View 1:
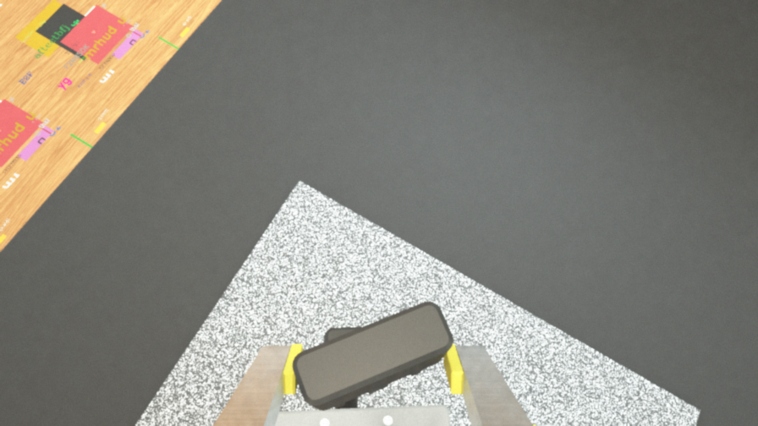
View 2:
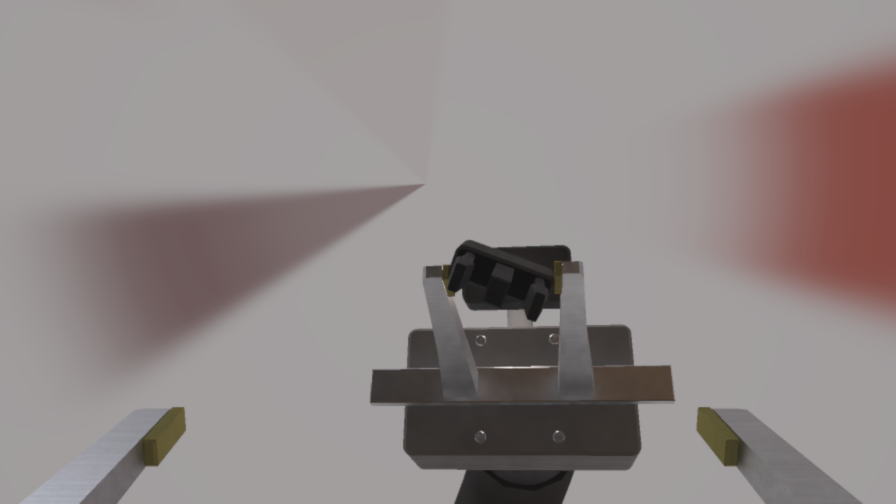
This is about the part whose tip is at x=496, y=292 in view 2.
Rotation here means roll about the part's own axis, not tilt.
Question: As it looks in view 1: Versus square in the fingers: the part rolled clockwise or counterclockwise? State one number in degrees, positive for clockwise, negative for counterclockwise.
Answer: -22
